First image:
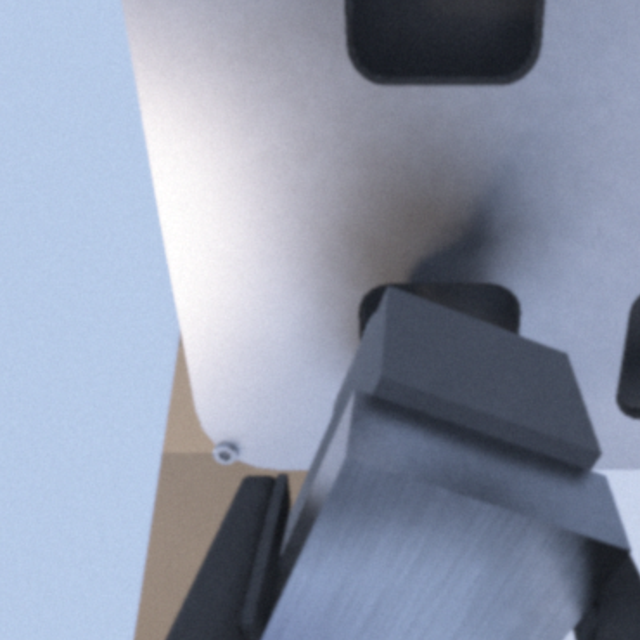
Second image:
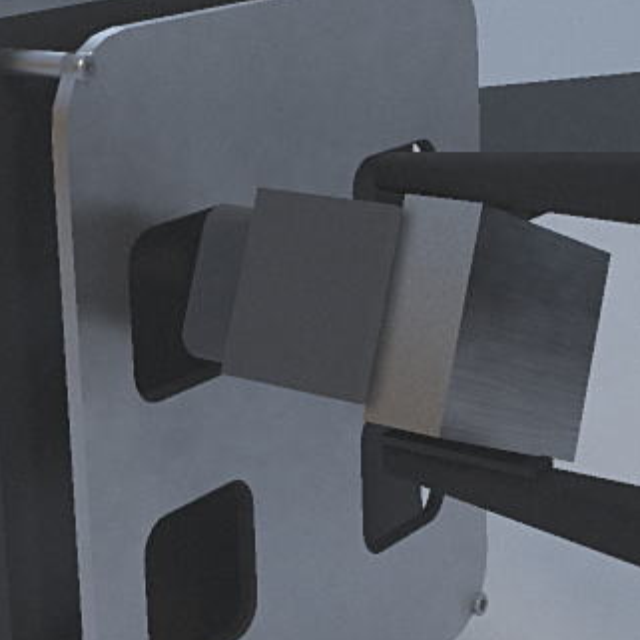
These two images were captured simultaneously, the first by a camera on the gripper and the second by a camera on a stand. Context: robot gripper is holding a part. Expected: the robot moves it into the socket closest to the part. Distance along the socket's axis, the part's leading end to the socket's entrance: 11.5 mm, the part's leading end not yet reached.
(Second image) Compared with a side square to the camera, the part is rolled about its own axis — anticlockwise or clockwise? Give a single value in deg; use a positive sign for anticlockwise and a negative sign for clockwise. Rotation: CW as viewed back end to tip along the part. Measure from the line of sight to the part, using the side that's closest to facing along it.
-2.8

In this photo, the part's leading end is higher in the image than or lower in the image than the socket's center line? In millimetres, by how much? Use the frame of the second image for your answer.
Higher, 4.4 mm

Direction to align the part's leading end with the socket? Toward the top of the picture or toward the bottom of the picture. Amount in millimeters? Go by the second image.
Down, 4.4 mm

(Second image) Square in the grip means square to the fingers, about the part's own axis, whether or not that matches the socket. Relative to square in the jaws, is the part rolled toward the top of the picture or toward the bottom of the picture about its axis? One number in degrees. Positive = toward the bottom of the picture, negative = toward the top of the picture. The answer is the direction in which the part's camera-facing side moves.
-22.6

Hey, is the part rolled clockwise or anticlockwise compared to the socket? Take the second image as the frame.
Clockwise

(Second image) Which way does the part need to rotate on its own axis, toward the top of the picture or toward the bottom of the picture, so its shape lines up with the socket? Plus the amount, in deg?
Down, 22.6°

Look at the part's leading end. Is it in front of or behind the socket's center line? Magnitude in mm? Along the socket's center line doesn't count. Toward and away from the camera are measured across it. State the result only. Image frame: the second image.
In front, 1.1 mm

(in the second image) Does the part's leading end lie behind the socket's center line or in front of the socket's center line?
In front

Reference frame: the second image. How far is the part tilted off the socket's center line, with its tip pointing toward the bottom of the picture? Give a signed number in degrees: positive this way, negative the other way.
0.0
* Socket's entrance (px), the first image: [439, 355]
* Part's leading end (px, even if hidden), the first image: [418, 381]
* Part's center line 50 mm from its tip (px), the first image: [418, 565]
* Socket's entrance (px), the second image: [189, 302]
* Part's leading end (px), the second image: [237, 287]
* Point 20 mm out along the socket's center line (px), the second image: [272, 317]
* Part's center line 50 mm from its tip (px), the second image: [468, 328]
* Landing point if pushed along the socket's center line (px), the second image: [190, 278]
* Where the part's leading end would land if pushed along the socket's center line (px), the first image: [418, 353]

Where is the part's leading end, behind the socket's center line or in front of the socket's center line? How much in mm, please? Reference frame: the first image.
In front, 0.6 mm
